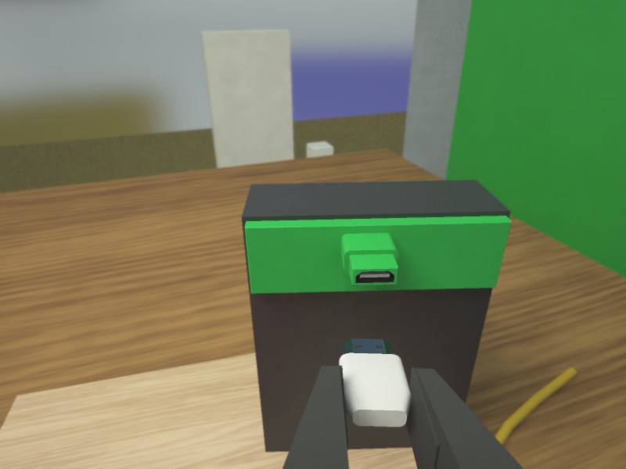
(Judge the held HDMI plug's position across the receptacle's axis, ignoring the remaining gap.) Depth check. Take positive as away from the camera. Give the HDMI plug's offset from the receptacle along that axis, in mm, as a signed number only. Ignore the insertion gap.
+2.1

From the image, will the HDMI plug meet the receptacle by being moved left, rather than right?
No

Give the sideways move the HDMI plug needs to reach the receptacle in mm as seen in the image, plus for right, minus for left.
+8.3 mm

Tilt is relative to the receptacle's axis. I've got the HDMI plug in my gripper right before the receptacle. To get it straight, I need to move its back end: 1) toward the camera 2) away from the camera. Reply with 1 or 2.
2
